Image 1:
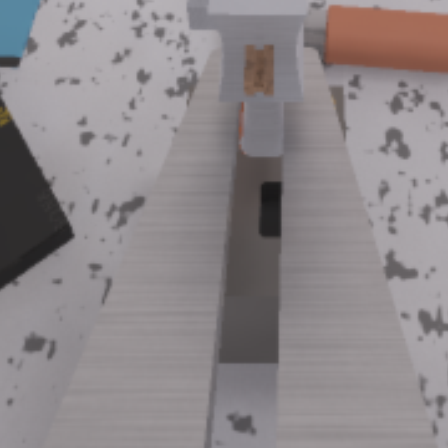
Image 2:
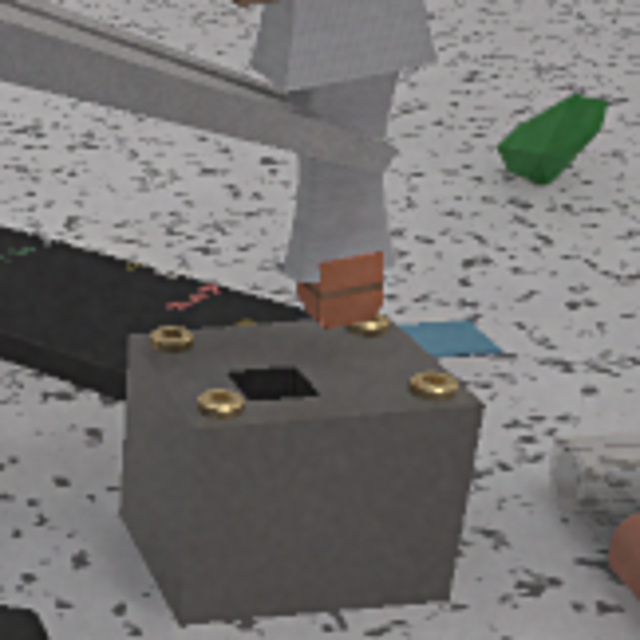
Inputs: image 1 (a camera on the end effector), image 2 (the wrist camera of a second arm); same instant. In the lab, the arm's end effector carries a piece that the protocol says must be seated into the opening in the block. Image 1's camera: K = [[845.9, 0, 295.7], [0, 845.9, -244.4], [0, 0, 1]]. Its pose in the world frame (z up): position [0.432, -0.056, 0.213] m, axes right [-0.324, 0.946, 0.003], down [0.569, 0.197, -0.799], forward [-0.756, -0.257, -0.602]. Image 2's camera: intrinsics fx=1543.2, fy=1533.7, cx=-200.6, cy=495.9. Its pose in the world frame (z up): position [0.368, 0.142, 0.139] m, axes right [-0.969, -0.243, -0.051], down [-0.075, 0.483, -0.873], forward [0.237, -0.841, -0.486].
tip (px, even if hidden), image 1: [266, 134]
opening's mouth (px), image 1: [286, 208]
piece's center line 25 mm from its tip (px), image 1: [264, 79]
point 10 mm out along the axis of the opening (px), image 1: [286, 184]
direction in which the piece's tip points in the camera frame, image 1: [-0.01, 0.72, 0.69]
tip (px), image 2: [339, 315]
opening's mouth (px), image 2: [272, 383]
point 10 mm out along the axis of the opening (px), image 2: [278, 323]
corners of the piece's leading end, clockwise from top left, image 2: [306, 311], [353, 302], [372, 320], [324, 329]
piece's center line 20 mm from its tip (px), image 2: [340, 193]
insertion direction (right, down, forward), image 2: [0.05, 0.87, 0.49]
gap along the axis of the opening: 0.0085 m
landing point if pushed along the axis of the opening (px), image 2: [332, 366]
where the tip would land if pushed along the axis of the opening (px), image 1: [266, 155]
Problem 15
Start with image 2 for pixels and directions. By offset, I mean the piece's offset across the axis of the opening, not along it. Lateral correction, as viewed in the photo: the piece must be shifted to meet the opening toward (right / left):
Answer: Left
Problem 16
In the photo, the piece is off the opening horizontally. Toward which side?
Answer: The right side
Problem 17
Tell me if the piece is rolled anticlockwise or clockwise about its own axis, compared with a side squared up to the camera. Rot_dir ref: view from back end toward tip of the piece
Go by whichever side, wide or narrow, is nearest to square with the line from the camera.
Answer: anticlockwise
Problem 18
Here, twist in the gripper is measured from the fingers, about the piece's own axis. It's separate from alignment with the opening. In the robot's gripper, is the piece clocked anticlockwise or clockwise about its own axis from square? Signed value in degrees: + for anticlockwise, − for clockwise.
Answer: 0
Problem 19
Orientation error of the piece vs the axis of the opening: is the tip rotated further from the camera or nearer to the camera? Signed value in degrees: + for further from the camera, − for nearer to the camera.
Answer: 3
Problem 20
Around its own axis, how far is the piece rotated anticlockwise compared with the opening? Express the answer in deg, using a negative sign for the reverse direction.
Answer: 0
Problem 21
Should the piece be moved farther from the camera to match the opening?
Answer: No
